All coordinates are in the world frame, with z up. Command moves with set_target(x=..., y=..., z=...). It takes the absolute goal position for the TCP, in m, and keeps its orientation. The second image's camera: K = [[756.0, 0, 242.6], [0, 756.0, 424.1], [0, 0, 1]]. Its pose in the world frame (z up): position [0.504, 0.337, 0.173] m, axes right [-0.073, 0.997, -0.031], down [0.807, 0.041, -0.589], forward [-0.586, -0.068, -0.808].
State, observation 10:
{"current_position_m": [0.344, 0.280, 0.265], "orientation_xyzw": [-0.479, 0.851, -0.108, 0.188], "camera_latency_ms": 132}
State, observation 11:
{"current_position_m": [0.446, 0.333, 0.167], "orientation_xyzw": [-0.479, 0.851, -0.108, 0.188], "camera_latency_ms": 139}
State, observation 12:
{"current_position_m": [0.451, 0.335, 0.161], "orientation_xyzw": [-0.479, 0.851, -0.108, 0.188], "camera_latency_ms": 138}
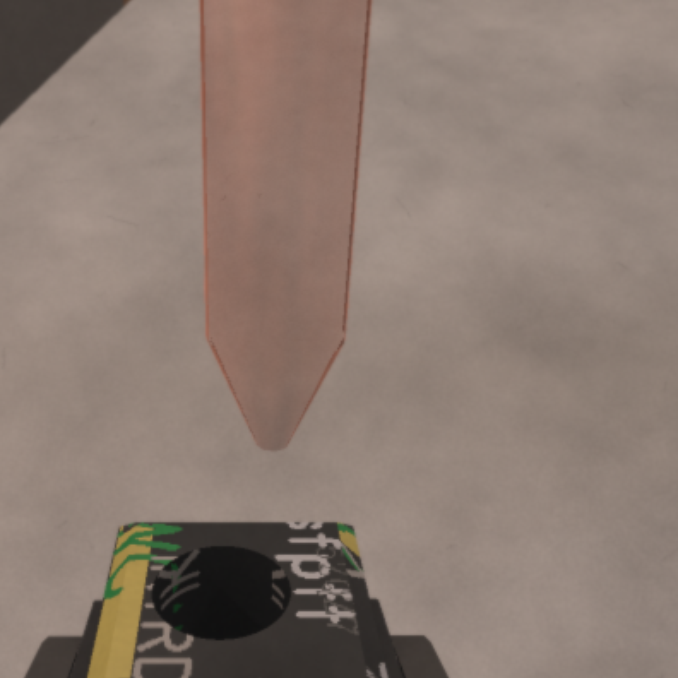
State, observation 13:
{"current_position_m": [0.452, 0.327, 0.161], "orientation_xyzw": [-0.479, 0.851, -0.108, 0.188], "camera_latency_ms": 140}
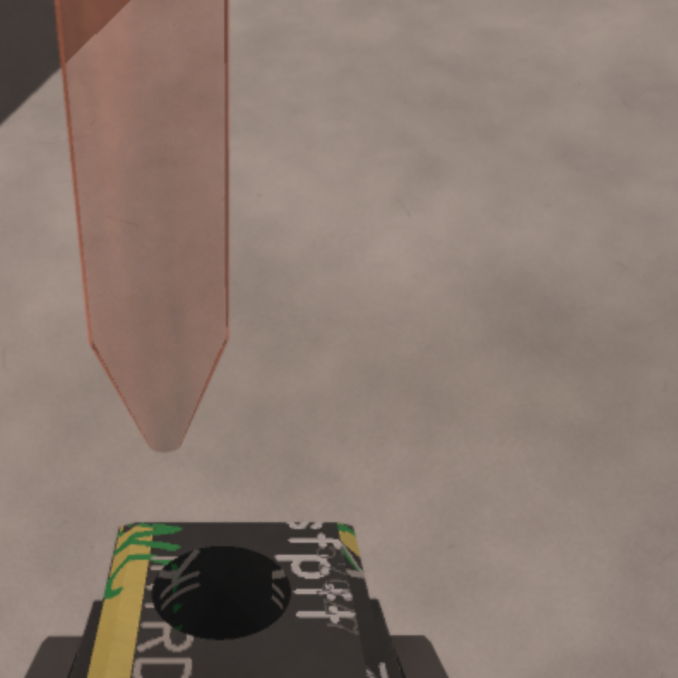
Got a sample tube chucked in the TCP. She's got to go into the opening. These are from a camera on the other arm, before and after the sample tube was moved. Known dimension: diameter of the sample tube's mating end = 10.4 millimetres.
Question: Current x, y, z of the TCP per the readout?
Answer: [0.452, 0.327, 0.161]
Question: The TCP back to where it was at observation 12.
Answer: set_target(x=0.451, y=0.335, z=0.161)
